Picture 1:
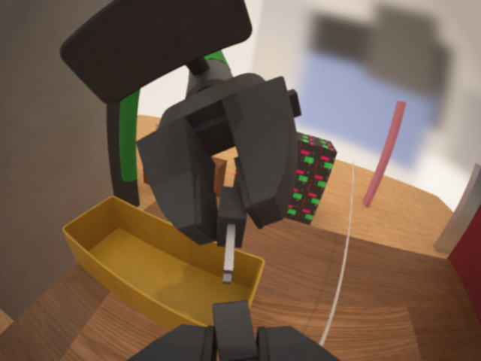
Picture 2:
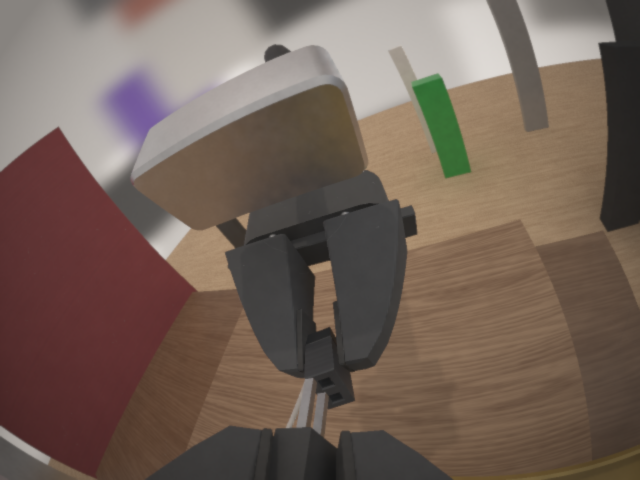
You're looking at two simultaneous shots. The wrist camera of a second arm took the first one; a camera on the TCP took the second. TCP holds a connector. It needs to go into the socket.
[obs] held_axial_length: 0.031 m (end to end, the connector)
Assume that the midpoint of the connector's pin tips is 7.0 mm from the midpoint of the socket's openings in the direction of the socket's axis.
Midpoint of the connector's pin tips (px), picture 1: (227, 277)
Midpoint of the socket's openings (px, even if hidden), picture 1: (227, 305)
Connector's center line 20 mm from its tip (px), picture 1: (231, 224)
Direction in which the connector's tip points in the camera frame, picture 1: [-0.03, 0.61, -0.79]
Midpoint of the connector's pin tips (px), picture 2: (317, 388)
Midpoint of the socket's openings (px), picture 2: (331, 391)
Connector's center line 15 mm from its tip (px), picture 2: (310, 436)
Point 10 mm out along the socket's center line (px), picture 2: (332, 415)
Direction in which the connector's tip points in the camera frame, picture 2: [0.12, -0.44, 0.89]
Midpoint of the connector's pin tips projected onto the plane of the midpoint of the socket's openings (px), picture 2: (317, 371)
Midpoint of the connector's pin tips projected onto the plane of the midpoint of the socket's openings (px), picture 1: (231, 301)
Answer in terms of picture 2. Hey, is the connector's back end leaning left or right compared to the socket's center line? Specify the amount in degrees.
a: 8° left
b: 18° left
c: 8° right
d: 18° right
a
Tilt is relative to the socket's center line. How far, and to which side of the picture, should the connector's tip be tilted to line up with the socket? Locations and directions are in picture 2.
8° to the left
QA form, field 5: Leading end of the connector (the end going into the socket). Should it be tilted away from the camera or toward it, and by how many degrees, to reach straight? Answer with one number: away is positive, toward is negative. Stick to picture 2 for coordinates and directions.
12°
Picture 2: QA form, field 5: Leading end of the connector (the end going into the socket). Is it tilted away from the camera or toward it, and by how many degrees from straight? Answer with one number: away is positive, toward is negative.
-12°
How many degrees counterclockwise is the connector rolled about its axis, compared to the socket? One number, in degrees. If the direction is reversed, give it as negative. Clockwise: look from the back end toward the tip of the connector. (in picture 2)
-1
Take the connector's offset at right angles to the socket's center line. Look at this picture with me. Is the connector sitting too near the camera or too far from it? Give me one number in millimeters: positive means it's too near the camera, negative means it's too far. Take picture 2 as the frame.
+9 mm
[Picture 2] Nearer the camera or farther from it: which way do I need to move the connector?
Farther from it.
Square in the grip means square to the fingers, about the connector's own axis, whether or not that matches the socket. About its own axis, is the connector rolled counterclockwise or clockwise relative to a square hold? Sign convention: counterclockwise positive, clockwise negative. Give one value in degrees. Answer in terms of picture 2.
27
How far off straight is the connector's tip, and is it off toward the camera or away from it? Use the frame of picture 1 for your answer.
9°, toward the camera
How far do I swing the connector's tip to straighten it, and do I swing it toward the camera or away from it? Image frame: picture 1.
9°, away from the camera
